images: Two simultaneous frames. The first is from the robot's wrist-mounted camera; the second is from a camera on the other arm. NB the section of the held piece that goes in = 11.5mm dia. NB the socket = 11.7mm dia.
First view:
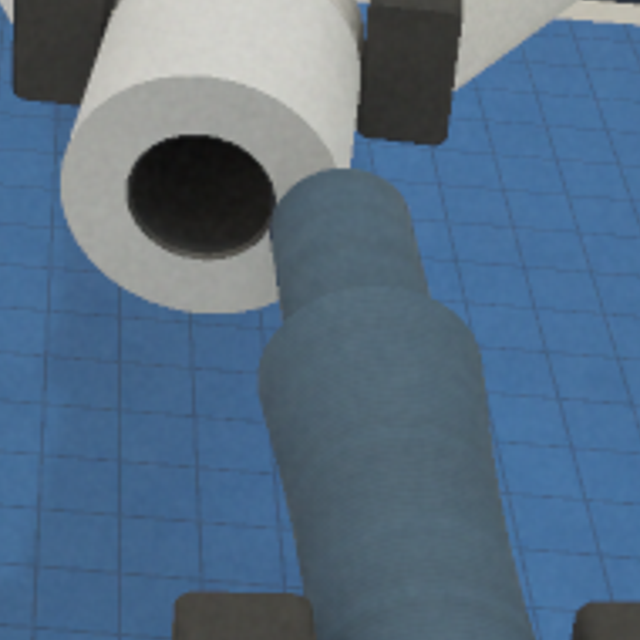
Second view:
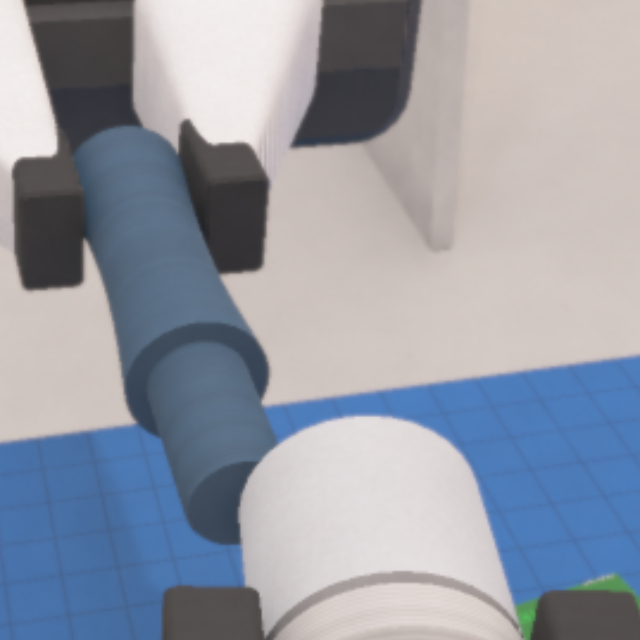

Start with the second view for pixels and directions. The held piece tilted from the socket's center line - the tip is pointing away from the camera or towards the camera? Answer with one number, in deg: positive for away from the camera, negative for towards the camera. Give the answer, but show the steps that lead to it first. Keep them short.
Tip at (241, 504)
50 mm back along its center line: (146, 244)
If it were straight, that would be at (215, 247)
The difference has a component of 15.9 px towards the camera
At about 6.74 px/mm, that's 15.9 / 6.74 = 2.4 mm
Its back end leans asin(2.4 / 50) = 3° that way, so its tip points away from the camera
Final answer: 3
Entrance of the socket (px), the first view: (200, 198)
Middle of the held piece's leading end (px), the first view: (339, 224)
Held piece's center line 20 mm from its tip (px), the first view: (369, 376)
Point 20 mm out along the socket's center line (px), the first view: (167, 344)
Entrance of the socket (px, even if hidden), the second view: (358, 511)
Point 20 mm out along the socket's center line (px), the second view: (334, 391)
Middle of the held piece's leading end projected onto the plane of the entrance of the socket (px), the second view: (241, 511)
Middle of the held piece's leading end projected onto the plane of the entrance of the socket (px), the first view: (340, 216)
